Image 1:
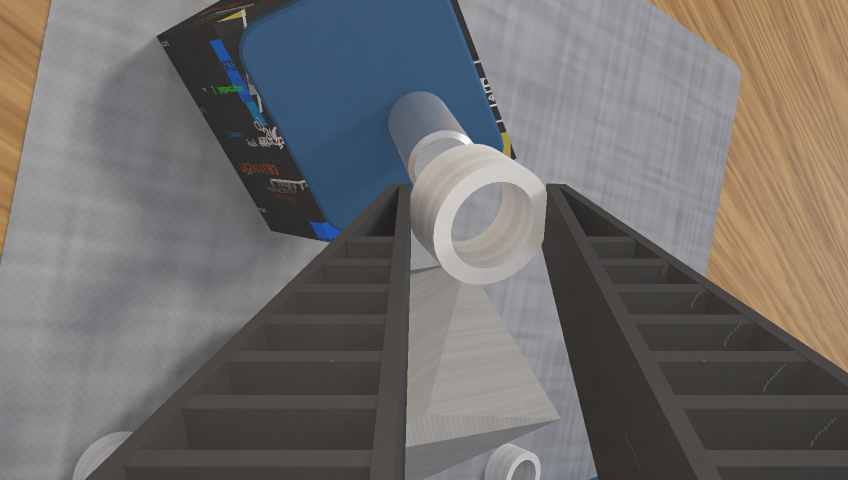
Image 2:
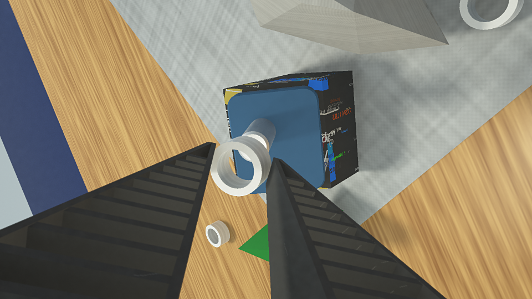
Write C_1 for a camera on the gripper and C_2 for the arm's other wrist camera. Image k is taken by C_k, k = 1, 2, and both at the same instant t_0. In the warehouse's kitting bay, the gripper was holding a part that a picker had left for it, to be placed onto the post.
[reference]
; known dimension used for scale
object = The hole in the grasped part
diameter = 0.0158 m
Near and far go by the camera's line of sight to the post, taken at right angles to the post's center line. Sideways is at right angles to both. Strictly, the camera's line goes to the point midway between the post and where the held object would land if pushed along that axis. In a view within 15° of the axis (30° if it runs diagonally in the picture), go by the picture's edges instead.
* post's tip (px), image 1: [445, 167]
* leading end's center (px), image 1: [464, 201]
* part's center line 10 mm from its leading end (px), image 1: [489, 222]
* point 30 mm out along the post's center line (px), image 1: [480, 229]
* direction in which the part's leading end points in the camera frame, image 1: [-0.39, -0.40, 0.83]
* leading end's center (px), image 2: [246, 161]
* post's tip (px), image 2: [253, 147]
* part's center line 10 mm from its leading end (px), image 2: [236, 168]
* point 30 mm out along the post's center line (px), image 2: [240, 168]
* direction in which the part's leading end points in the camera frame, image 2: [0.33, -0.22, 0.92]
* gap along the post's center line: 19.4 mm
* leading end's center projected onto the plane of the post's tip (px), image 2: [253, 148]
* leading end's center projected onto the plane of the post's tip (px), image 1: [442, 164]

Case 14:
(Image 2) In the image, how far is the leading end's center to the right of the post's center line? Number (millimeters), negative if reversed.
0.6

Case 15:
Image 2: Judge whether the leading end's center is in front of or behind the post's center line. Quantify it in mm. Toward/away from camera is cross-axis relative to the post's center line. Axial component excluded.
0.5 mm behind

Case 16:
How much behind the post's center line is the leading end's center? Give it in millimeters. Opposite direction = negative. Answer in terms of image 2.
0.5

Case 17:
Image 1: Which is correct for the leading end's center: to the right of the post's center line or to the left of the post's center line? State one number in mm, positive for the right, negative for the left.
-0.1
